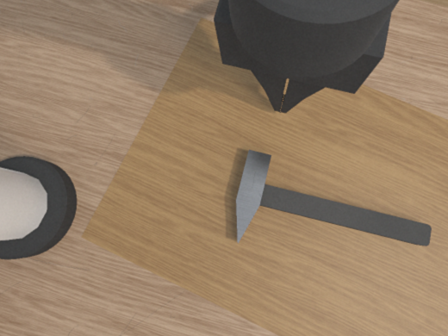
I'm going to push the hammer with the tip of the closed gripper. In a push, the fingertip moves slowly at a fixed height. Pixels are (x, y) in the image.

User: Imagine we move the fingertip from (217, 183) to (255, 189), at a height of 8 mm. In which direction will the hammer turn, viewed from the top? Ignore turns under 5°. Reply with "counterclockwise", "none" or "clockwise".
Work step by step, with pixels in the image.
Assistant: In the image, it goes mostly right.
The center of mass is at (261, 191).
The push's line passes through the center of mass.
Pushing right, through the center of mass, slides it with almost no turn.
Answer: none
